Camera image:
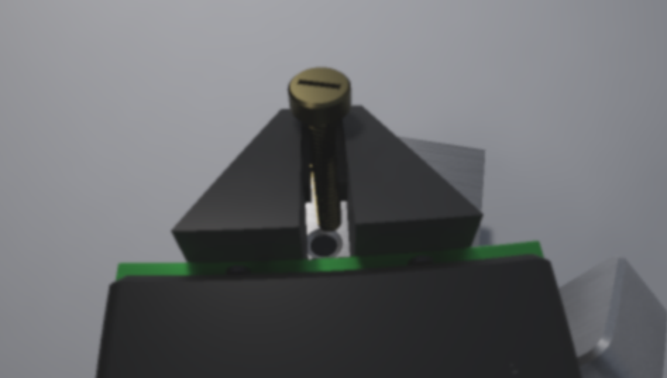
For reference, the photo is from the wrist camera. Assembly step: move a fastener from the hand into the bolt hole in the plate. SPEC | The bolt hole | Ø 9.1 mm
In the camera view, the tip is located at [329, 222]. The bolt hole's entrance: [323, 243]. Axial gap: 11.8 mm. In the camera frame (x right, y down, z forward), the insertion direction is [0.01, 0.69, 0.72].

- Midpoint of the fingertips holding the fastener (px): [321, 115]
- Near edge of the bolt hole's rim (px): [324, 255]
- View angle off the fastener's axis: 36 deg
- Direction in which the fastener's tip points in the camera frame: [0.02, 0.71, 0.71]
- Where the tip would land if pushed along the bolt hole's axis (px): [330, 243]
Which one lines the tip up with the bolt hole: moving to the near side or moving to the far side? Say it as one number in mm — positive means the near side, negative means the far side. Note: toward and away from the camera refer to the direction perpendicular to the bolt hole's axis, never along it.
0.1
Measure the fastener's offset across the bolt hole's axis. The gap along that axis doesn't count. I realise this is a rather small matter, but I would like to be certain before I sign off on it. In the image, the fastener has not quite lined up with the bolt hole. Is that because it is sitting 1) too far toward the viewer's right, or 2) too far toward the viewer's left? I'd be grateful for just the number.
1
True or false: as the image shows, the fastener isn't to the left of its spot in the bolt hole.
True
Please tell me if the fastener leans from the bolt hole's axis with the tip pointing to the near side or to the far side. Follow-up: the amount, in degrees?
1 deg to the near side
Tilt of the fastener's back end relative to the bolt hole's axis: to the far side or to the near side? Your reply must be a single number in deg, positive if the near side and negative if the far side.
-1
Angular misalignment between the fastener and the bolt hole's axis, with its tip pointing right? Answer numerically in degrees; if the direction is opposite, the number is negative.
1
